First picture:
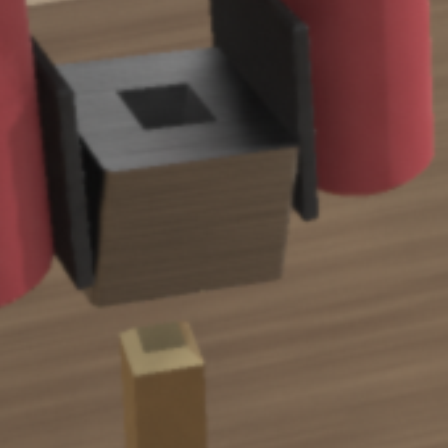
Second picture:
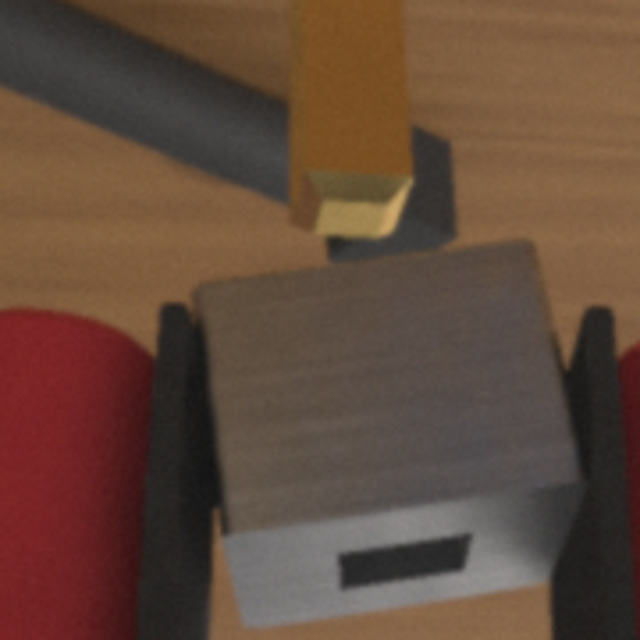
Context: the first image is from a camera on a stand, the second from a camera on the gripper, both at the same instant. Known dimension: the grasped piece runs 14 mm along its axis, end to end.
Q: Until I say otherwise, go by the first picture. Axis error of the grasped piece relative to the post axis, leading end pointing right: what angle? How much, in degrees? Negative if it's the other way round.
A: -8
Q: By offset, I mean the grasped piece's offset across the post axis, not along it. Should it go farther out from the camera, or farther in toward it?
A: Farther in toward the camera, 2.3 mm.
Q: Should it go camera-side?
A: Yes.
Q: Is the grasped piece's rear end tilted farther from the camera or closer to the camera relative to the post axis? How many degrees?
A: Farther, 1 deg
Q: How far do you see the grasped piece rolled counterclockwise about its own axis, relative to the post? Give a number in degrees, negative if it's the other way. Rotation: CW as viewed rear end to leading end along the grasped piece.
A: 10
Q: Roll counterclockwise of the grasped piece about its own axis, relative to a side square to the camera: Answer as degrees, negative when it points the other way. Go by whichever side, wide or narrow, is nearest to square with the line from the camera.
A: 25
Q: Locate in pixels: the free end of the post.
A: x=160, y=337
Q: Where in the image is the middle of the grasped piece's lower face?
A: x=151, y=239
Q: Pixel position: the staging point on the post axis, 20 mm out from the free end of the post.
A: x=152, y=144
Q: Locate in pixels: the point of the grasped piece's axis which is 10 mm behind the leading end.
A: x=162, y=142
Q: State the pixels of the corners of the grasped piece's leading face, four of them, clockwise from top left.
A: x=23, y=199, x=205, y=175, x=285, y=281, x=92, y=311
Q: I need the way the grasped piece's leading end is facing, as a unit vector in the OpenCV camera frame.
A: [-0.10, 0.93, 0.36]
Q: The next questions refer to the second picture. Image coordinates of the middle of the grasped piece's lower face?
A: x=362, y=332
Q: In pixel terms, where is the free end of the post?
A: x=350, y=219
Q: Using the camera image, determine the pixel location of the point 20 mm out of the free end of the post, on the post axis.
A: x=360, y=535
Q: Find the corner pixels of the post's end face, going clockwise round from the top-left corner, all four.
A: x=323, y=200, x=388, y=204, x=376, y=237, x=314, y=233
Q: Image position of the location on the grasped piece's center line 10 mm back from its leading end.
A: x=392, y=499
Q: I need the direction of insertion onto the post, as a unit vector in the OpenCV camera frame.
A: [-0.04, -0.83, 0.55]
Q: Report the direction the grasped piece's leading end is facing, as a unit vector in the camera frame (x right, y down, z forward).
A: [-0.17, -0.84, 0.52]
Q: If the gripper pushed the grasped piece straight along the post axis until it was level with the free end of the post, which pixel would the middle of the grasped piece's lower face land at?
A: x=357, y=199
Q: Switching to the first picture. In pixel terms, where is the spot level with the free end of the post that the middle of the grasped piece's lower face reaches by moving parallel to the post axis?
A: x=155, y=321
